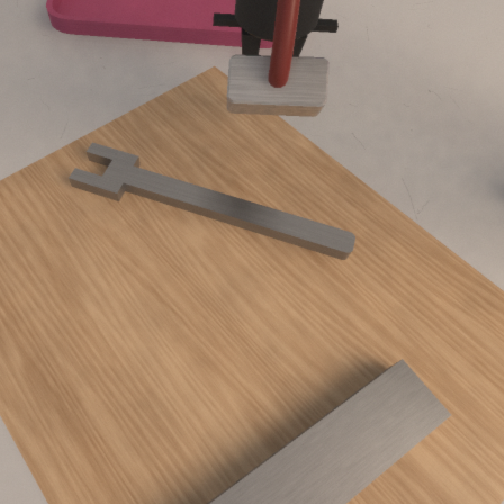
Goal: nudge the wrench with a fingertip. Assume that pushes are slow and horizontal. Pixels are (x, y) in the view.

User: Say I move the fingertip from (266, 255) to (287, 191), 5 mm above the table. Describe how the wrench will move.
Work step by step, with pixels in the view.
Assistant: In the view, it goes mostly up.
The center of mass is at (196, 199).
The push's line passes right of the center of mass.
Pushing up, right of the center of mass, turns it counterclockwise.
Answer: It slides, and turns counterclockwise by about 25° (seen from above).
